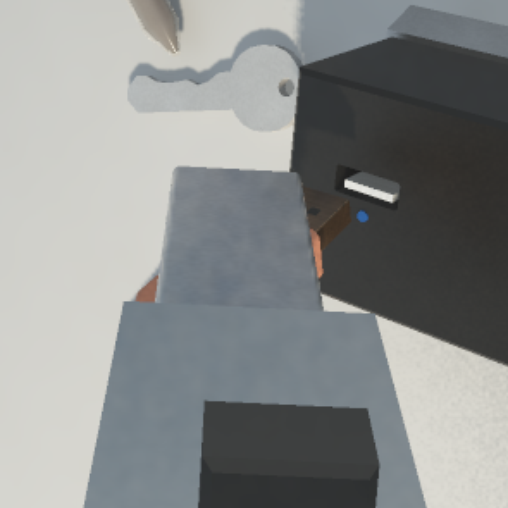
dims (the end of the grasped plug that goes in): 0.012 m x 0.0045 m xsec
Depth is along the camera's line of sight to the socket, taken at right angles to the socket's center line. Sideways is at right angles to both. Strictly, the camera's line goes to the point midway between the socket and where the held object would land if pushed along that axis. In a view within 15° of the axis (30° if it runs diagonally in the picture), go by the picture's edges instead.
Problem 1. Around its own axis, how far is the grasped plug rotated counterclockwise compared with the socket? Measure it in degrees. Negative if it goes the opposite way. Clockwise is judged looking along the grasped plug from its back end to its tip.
2
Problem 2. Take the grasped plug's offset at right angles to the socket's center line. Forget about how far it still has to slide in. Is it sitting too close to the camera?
No
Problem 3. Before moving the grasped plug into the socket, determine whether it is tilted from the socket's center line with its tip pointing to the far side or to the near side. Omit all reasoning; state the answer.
near side
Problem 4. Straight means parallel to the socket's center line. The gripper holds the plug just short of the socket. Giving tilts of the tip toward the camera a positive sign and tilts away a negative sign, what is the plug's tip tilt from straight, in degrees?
+9°
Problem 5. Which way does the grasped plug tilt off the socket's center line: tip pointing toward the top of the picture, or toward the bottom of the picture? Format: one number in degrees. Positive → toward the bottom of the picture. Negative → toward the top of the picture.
-12
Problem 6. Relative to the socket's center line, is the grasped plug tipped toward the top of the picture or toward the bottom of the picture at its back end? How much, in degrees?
12° down
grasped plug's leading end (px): (319, 201)
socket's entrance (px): (366, 187)
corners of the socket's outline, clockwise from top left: (337, 163), (400, 183), (397, 211), (334, 190)
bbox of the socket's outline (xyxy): [334, 163, 400, 211]
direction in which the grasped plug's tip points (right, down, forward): [0.58, -0.40, 0.71]
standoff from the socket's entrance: 1.2 cm
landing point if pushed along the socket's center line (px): (356, 183)
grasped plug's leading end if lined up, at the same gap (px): (330, 205)
